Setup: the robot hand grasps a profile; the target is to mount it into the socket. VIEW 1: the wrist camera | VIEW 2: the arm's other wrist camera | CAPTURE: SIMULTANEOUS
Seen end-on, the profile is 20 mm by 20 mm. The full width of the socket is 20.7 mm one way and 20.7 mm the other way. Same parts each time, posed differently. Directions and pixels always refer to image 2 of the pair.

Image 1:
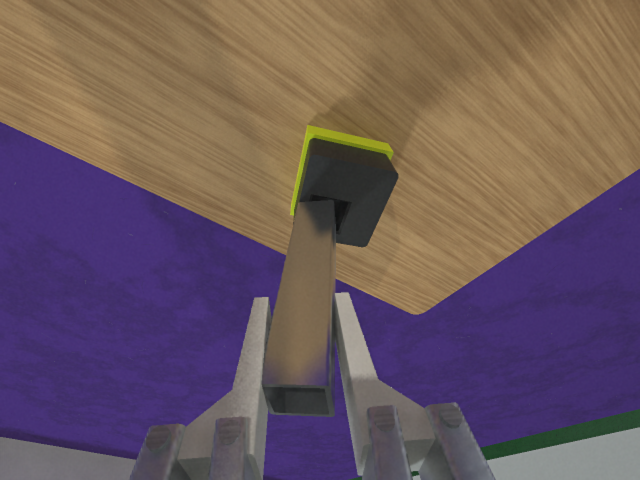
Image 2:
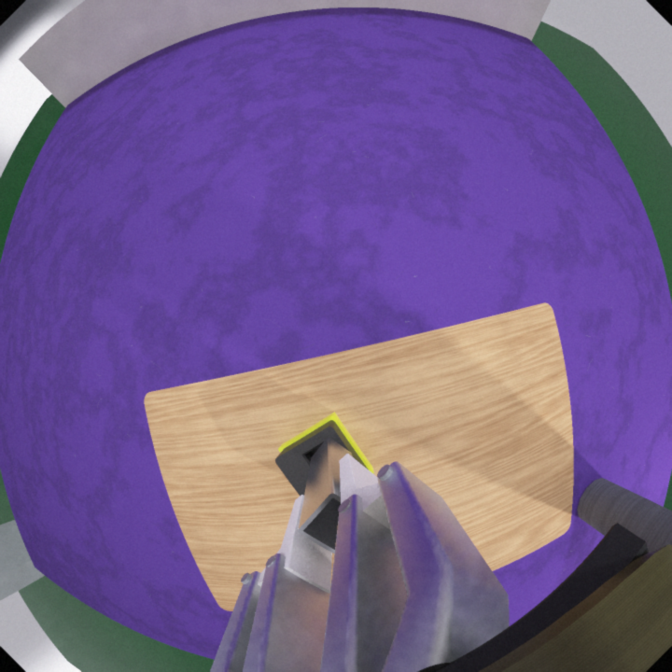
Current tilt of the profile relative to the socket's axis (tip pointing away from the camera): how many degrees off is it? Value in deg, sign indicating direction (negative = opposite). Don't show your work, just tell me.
3.4
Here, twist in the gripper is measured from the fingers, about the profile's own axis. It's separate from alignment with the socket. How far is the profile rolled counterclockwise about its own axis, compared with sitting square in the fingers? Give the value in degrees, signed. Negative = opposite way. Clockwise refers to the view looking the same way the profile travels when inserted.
6.0
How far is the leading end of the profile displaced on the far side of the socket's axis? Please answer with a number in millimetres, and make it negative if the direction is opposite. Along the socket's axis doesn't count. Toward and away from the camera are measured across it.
-4.0
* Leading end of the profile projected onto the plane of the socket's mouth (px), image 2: [331, 455]

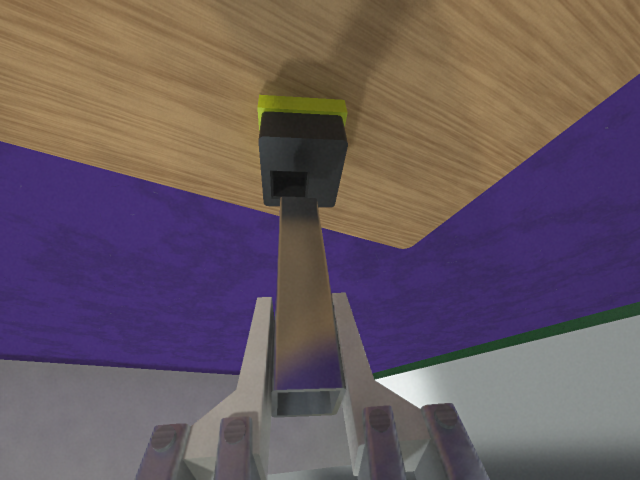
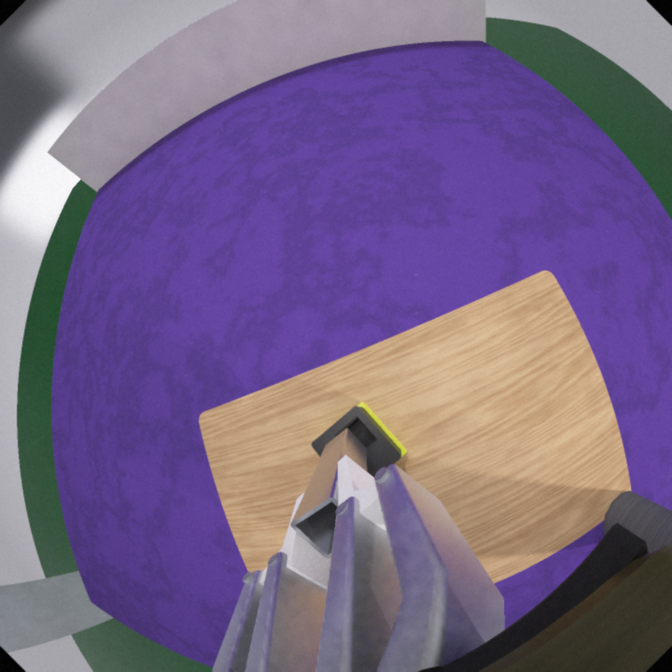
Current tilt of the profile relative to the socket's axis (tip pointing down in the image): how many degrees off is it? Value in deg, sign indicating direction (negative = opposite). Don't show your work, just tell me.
-10.7
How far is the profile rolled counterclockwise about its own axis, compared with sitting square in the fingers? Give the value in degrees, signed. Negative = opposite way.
-5.7
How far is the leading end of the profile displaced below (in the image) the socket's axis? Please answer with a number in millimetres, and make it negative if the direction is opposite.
4.8
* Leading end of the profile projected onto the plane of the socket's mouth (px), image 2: [352, 444]

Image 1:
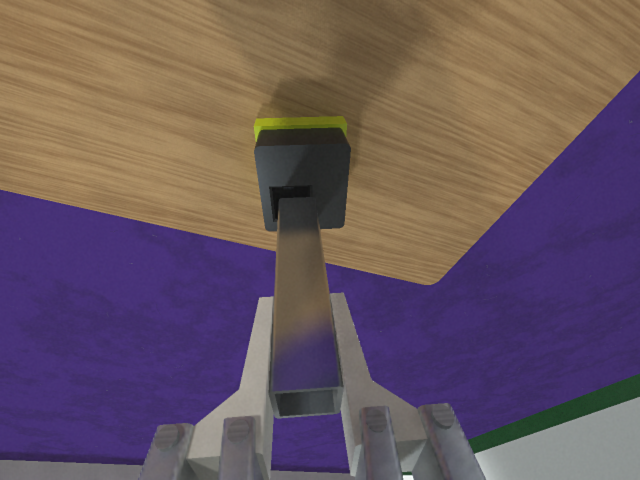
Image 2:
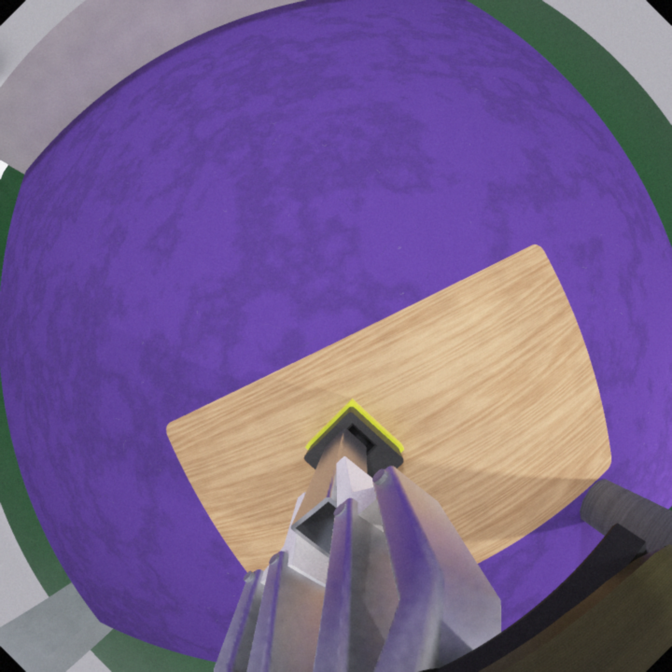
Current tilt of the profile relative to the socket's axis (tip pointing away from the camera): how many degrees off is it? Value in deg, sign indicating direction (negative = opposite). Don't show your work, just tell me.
0.0
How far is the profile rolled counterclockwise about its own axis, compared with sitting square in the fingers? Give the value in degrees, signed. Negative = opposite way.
0.0
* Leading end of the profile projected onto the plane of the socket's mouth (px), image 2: [345, 446]

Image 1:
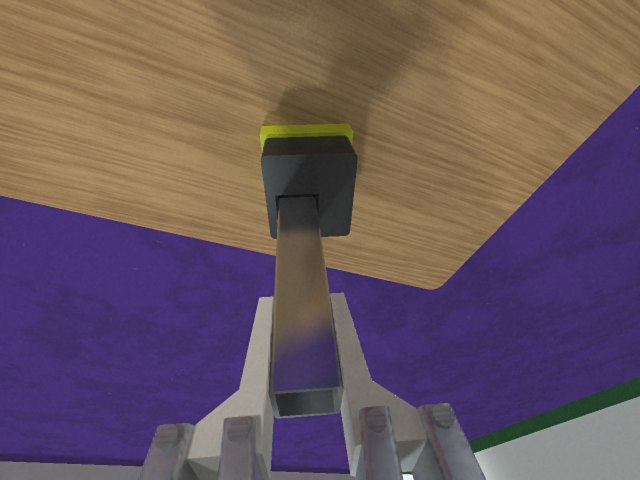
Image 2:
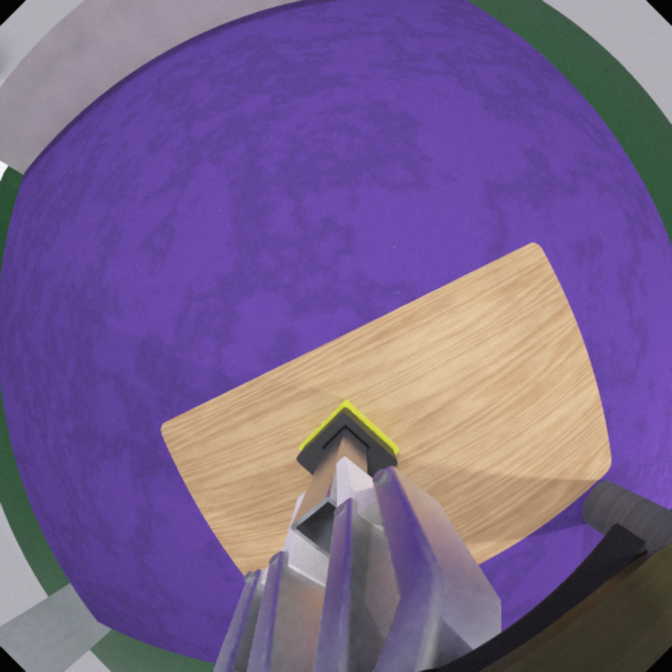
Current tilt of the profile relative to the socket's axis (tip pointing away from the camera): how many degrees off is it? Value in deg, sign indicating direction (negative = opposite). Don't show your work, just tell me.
0.0
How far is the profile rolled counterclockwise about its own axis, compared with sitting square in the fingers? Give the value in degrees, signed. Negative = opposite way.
0.0
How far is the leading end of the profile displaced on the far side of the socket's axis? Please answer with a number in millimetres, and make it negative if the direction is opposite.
0.0
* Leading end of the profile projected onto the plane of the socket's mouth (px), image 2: [345, 447]
